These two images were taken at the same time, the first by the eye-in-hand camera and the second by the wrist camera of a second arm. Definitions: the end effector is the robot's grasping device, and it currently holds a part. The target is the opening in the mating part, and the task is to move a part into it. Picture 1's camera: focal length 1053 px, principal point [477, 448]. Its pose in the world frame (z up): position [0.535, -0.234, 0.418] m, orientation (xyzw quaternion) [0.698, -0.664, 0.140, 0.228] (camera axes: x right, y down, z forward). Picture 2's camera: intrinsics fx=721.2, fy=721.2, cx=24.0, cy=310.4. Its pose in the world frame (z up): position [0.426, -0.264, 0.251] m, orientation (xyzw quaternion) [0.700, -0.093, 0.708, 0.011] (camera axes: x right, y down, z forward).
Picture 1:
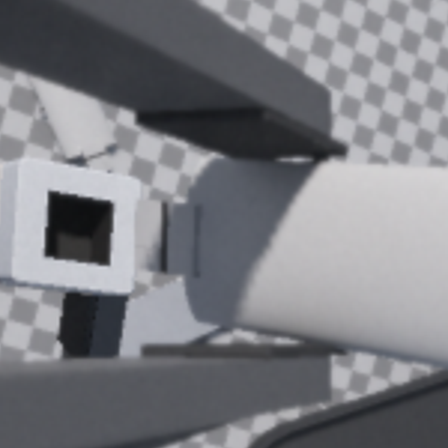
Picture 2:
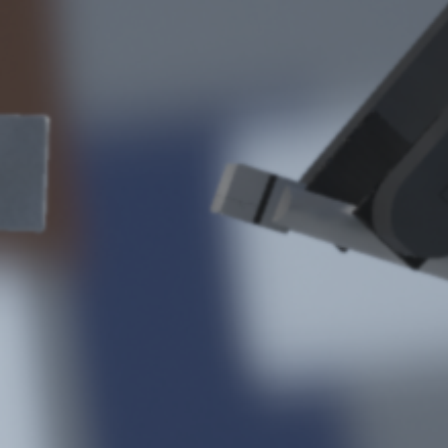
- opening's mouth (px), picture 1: [79, 229]
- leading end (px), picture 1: [161, 235]
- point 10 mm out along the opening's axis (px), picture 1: [104, 227]
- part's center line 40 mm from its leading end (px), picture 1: [412, 265]
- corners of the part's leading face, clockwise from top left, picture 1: [135, 200], [188, 205], [186, 269], [133, 267]
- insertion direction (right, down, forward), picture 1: [-0.62, -0.13, 0.77]
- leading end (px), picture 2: [223, 187]
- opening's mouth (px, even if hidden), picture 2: [44, 178]
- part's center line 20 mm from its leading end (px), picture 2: [342, 225]
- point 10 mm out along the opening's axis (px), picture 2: [105, 180]
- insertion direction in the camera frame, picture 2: [-1.00, -0.03, -0.02]
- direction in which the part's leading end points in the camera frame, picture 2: [-0.95, -0.30, 0.00]
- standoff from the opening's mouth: 28.8 mm
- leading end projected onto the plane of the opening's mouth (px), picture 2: [44, 180]
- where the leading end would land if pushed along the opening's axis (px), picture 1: [83, 240]
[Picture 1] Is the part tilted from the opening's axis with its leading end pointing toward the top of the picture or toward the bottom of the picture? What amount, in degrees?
up, 6°
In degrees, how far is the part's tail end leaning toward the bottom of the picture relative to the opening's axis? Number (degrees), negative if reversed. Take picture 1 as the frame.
6
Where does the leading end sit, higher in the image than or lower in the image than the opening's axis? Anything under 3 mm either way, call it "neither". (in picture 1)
neither
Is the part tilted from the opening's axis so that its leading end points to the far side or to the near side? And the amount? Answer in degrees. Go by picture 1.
near side, 15°
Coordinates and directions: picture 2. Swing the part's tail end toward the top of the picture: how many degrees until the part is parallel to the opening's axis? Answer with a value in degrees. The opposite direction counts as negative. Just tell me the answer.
15
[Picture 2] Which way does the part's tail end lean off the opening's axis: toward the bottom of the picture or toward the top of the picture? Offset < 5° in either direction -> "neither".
down
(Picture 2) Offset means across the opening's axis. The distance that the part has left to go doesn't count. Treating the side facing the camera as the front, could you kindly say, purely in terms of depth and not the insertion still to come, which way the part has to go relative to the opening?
Toward the back
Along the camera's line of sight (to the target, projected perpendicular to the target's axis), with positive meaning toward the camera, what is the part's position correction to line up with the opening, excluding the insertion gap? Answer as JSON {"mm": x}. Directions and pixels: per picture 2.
{"mm": -1.5}
